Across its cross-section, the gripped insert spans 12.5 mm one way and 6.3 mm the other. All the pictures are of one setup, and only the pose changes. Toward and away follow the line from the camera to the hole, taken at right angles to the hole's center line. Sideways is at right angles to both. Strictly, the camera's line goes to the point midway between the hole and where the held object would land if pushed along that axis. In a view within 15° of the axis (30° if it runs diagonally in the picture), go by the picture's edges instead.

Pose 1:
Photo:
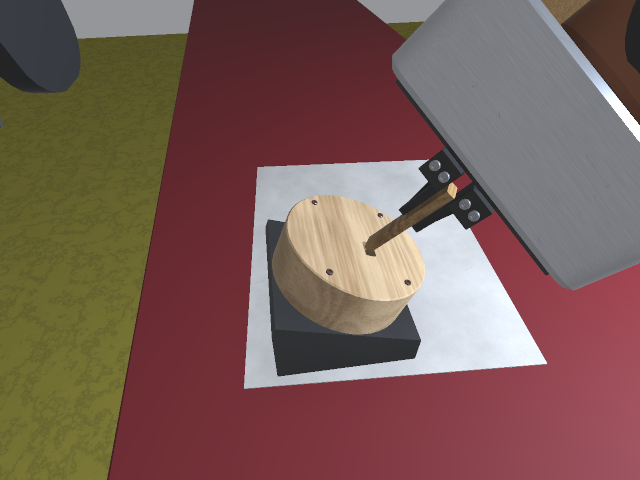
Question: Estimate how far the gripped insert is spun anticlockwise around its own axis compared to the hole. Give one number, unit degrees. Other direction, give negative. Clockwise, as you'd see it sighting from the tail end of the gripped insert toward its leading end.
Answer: -29
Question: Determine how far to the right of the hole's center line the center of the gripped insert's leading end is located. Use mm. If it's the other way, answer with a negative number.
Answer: -1
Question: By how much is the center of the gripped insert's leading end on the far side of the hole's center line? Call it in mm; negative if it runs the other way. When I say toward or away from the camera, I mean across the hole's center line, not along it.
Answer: 2
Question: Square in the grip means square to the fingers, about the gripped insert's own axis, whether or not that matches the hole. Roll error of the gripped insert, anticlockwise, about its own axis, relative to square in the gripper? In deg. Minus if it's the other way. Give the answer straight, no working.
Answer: 15
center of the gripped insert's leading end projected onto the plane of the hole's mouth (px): (368, 246)

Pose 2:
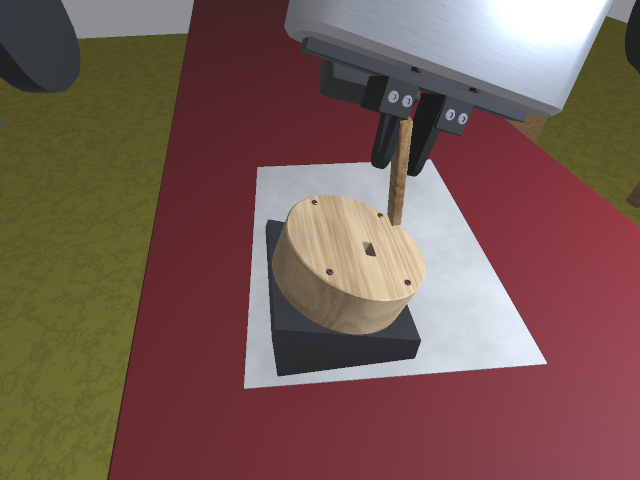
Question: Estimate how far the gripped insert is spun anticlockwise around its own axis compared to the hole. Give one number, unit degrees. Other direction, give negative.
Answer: 0
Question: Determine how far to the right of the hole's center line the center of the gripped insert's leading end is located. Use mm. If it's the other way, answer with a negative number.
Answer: 4
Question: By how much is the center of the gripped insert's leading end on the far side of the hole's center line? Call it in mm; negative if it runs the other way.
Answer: 3
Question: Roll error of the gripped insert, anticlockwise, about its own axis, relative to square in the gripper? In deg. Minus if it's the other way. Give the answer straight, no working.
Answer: 0
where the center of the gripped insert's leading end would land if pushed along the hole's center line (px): (375, 250)

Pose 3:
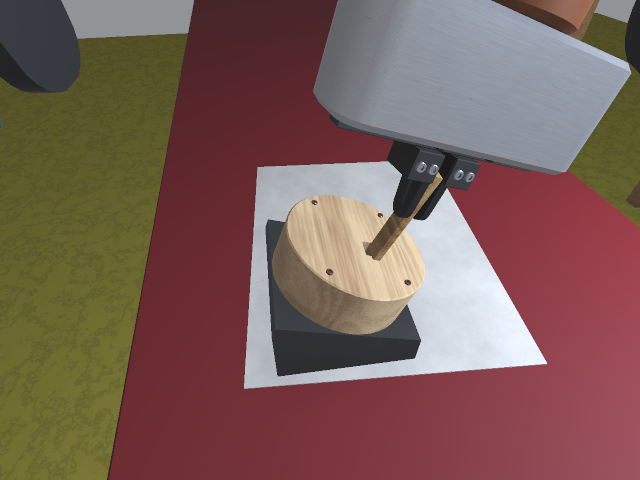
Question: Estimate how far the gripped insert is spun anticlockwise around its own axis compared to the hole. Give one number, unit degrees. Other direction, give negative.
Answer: 2
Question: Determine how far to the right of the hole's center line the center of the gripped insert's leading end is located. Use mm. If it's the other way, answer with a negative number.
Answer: 5
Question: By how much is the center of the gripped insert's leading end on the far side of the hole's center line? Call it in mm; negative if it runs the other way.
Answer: -3
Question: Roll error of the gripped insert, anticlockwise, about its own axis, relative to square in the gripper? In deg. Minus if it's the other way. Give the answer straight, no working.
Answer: -3
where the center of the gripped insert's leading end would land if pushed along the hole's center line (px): (373, 254)

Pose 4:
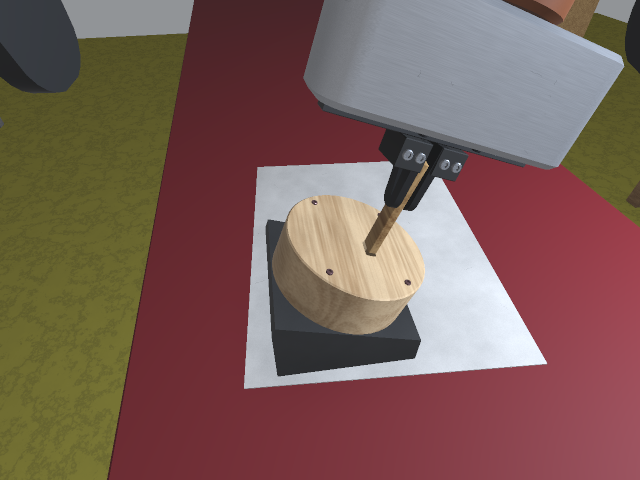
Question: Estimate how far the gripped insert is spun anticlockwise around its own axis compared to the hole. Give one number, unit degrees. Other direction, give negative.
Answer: 0
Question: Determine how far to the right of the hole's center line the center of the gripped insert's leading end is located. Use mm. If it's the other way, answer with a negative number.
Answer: 0
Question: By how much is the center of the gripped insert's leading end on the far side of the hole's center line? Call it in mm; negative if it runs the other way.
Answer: 0
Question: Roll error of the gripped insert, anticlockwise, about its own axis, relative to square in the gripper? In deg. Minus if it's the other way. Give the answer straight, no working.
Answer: 0
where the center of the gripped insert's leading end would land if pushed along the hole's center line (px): (369, 248)

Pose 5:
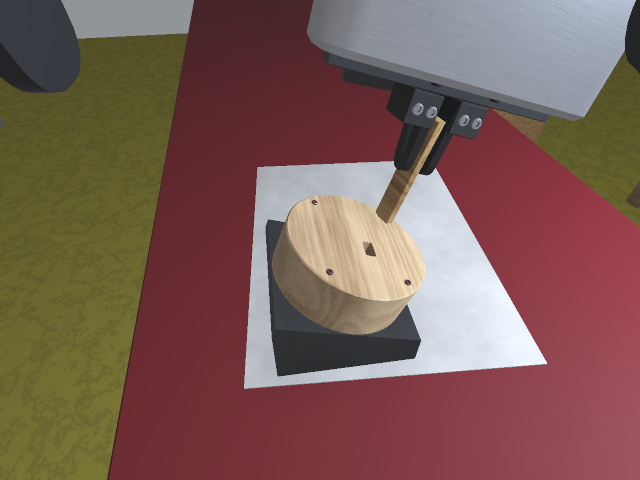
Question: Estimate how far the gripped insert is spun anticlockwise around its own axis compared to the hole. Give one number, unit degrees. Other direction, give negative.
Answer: 24
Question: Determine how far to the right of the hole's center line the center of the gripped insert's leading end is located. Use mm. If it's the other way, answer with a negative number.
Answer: -2
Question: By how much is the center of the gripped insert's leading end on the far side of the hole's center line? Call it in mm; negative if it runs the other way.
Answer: 3
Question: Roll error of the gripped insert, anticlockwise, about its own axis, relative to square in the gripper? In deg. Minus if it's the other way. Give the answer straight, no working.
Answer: 24
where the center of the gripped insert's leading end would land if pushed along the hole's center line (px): (367, 245)

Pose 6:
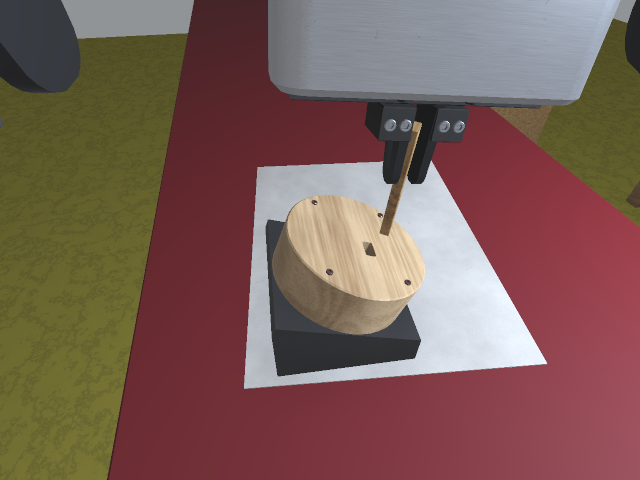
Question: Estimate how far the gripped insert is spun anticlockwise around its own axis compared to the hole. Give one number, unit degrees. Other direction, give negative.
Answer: -28
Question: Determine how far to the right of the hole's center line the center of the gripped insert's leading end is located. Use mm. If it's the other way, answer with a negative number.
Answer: 3
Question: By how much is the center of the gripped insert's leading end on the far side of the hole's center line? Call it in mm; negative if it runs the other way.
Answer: -4
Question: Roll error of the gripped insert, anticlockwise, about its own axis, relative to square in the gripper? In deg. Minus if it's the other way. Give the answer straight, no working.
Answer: -28
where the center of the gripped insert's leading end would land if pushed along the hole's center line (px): (371, 253)
